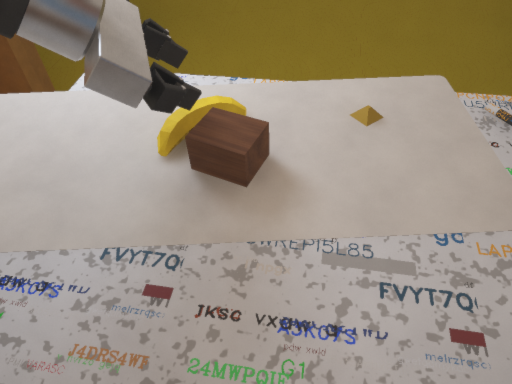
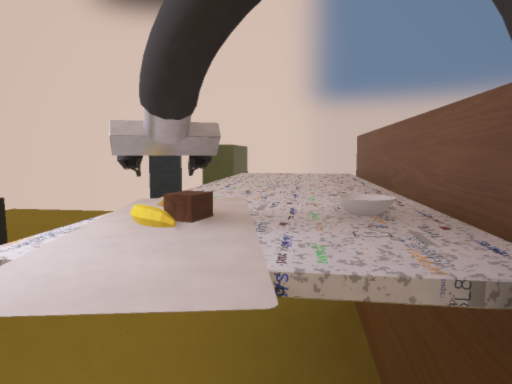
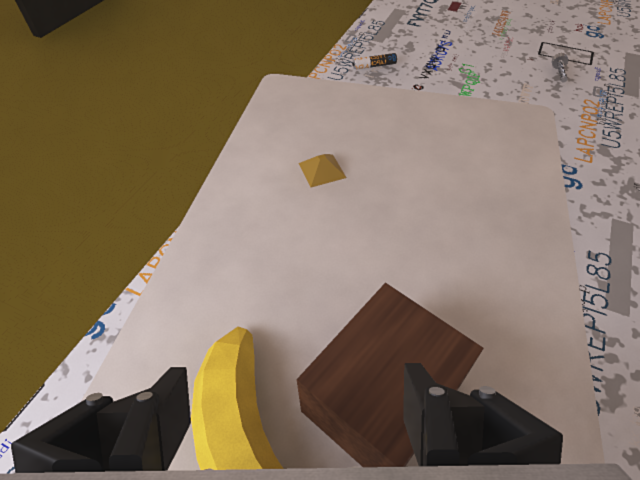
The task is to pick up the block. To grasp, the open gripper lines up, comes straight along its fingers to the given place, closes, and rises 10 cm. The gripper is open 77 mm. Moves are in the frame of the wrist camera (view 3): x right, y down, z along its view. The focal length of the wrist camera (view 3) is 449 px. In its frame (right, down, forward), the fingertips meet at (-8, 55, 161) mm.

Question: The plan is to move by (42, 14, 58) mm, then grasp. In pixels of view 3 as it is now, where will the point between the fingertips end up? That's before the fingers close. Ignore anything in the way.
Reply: (388, 380)

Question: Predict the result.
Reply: A finger hits the block on the way in.

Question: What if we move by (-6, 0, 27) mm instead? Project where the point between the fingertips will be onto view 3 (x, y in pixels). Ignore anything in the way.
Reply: (285, 371)
